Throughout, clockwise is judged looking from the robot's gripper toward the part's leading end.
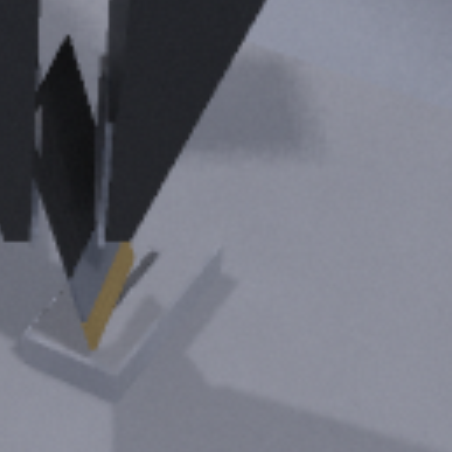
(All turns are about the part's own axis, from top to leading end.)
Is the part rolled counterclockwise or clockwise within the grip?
clockwise

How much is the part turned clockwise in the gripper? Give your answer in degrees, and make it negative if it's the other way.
23
